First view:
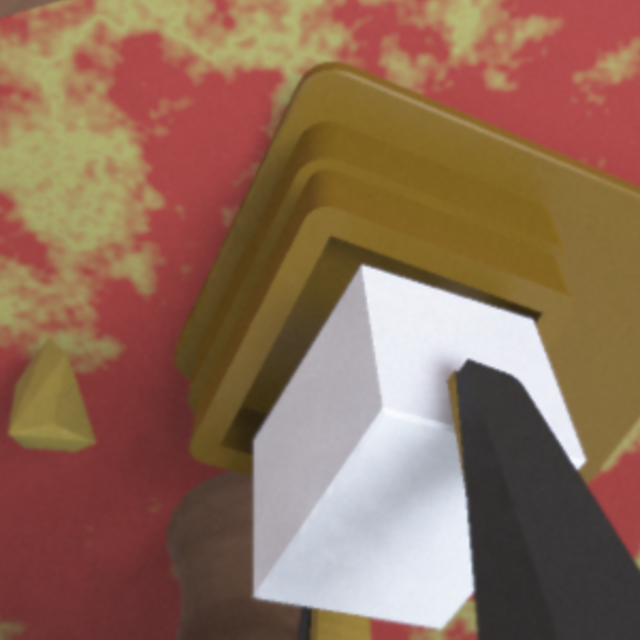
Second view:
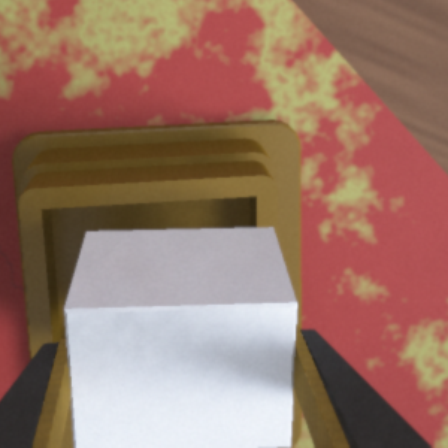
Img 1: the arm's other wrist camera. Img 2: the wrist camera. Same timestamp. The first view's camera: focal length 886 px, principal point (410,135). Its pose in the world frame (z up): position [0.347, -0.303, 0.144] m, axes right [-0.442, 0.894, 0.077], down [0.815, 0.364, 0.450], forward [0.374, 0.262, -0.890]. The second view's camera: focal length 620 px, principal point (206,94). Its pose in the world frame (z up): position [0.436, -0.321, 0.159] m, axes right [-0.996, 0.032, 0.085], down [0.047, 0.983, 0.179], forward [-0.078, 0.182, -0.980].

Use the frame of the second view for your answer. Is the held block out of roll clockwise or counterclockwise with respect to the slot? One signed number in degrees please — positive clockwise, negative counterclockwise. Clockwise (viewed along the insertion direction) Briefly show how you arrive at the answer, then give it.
Across its leading end, its midline runs from (92,293) to (268,288)
Matched to the slot, that would run from (93,295) to (268,286)
So it's rolled about 1° clockwise
So: 1
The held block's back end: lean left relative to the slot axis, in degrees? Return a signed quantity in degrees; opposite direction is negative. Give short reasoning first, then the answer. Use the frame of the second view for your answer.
Leading end at (181,290)
20 mm back along its center line: (182,353)
If it were straight, that would be at (186,344)
The difference has a component of 4.6 px left
At about 5.46 px/mm, that's 4.6 / 5.46 = 0.8 mm
Its back end leans asin(0.8 / 20) = 2° that way, so its leading end points right
So: 2
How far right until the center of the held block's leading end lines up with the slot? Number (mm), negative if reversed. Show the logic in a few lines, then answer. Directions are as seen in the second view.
Leading end at (181,290), slot at (154,283)
Gap along the axis ≈ 5.6 mm
Pushed straight in, it lands at (180,278)
Its miss has a component of 25.9 px right
Scale that way ≈ 4.49 px/mm
Offset = 25.9 / 4.49 = 5.8 mm
So: -5.8
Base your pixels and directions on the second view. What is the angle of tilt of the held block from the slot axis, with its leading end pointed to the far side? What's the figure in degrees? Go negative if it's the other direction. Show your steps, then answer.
Leading end at (181,290)
20 mm back along its center line: (182,353)
If it were straight, that would be at (186,344)
The difference has a component of 9.4 px to the far side
At about 4.96 px/mm, that's 9.4 / 4.96 = 1.9 mm
Its back end leans asin(1.9 / 20) = 5° that way, so its leading end points to the near side
So: -5
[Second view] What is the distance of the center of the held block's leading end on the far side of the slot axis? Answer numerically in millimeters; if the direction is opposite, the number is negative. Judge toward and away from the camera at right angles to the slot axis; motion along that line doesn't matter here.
-0.6
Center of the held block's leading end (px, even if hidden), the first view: (390,378)
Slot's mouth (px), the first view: (377,381)
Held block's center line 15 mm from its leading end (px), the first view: (403,456)
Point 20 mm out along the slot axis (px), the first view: (383,475)
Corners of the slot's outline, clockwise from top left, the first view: (330,235), (543,313), (416,502), (219,445)
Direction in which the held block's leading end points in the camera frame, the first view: [-0.14, -0.52, 0.84]
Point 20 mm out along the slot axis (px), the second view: (154,333)
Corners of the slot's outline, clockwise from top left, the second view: (41,209), (256,196), (259,352), (54,368)
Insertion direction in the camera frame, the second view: [-0.09, -0.18, 0.98]
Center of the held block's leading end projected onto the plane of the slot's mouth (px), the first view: (388,355)
